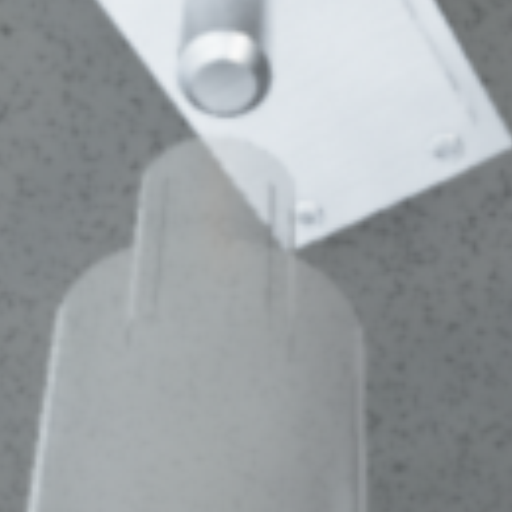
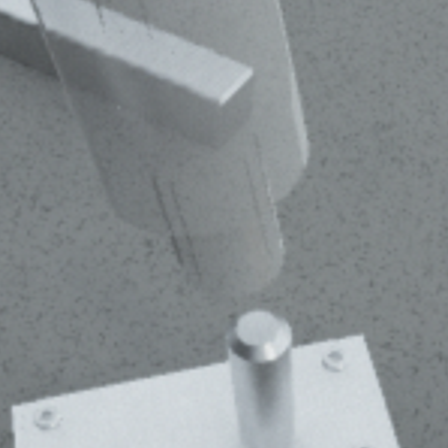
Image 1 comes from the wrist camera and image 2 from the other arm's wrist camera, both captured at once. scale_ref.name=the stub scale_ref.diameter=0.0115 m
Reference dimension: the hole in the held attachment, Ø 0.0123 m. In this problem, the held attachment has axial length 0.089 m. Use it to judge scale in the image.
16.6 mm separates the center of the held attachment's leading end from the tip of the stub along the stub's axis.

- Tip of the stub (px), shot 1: [224, 85]
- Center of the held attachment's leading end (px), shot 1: [218, 194]
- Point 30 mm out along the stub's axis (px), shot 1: [215, 245]
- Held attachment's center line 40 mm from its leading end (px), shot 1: [200, 485]
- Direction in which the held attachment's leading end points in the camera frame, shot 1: [0.02, -0.81, 0.59]
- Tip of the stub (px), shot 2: [257, 328]
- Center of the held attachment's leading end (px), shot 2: [232, 261]
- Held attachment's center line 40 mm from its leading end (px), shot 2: [176, 66]
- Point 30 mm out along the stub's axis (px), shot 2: [245, 210]
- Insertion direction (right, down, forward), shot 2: [0.21, 0.60, 0.77]
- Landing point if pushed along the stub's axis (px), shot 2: [240, 323]
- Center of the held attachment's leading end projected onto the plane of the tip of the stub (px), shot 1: [223, 110]
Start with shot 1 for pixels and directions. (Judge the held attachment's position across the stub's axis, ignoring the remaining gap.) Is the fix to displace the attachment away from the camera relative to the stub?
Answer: No
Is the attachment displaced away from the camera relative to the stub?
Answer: Yes
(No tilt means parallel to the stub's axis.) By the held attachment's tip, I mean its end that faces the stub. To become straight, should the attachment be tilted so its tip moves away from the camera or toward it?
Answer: It should be tilted so its tip moves away from the camera.
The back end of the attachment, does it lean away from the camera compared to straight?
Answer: Yes
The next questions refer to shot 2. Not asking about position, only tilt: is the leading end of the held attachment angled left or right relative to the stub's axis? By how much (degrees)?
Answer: Right, 6°
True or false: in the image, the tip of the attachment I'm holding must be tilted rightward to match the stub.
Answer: False
